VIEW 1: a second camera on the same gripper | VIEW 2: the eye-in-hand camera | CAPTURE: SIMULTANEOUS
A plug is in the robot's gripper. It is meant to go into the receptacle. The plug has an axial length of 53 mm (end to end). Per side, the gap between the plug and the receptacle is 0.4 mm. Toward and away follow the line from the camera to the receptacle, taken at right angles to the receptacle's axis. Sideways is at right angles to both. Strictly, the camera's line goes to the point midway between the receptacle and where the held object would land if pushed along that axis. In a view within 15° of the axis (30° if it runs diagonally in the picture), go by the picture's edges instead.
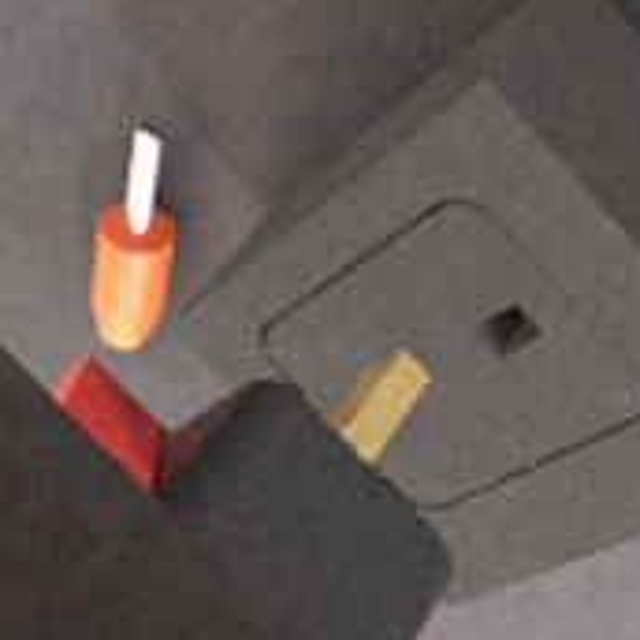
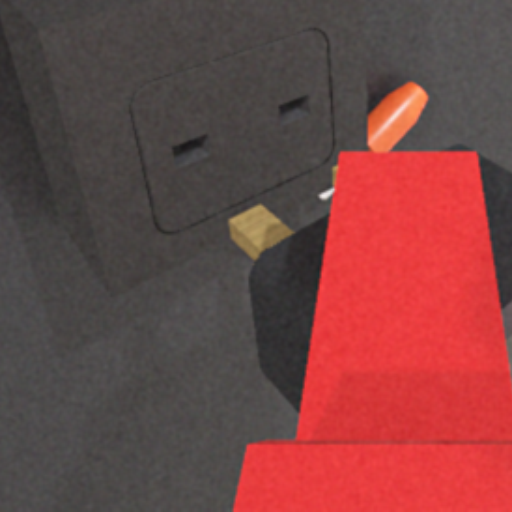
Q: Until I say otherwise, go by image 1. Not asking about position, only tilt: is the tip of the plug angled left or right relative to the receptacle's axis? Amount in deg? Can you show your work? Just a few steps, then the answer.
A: Tip at [337, 407]
20 mm back along its center line: [244, 531]
If it were straight, that would be at [250, 532]
The difference has a component of 6.2 px left
At about 10.11 px/mm, that's 6.2 / 10.11 = 0.6 mm
Its back end leans asin(0.6 / 20) = 2° that way, so its tip points right
Final answer: 2° right

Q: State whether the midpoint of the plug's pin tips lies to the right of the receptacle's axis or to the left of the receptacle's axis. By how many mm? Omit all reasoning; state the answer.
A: 7.3 mm left
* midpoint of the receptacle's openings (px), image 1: [441, 369]
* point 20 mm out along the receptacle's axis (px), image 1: [369, 483]
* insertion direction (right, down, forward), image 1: [0.48, -0.61, 0.63]
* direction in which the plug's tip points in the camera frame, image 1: [0.51, -0.61, 0.61]
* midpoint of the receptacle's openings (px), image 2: [246, 129]
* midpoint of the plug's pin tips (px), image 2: [296, 192]
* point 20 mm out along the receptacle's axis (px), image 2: [305, 176]
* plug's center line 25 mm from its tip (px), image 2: [387, 265]
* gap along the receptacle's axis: 14.5 mm
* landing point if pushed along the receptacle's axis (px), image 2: [255, 158]
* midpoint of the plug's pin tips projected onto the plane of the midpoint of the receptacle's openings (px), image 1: [391, 328]

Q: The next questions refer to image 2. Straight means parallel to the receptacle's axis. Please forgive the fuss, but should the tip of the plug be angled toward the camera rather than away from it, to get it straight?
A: No

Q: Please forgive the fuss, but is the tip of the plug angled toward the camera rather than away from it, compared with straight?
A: Yes
